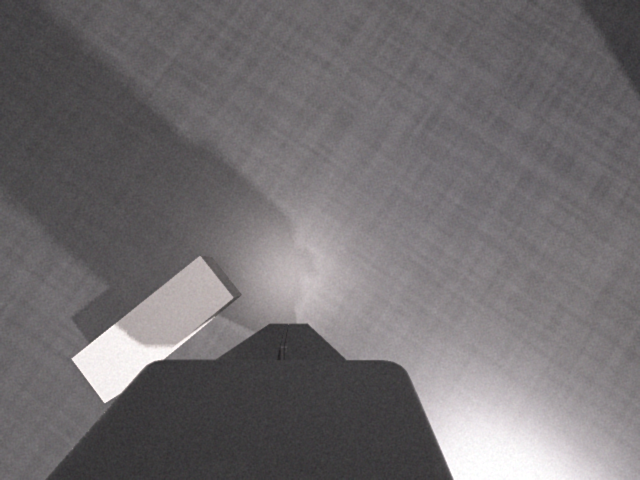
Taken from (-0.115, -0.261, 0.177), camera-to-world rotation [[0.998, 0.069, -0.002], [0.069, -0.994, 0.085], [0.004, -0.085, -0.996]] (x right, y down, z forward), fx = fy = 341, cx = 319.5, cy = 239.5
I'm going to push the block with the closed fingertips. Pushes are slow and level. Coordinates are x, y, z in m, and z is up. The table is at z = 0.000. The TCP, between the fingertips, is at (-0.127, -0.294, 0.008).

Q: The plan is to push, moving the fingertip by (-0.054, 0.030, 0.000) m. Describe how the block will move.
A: It slides, and turns counterclockwise by about 50° (seen from above).

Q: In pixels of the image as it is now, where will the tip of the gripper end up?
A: (183, 266)

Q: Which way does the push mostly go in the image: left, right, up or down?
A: left

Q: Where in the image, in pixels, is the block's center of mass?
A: (162, 324)
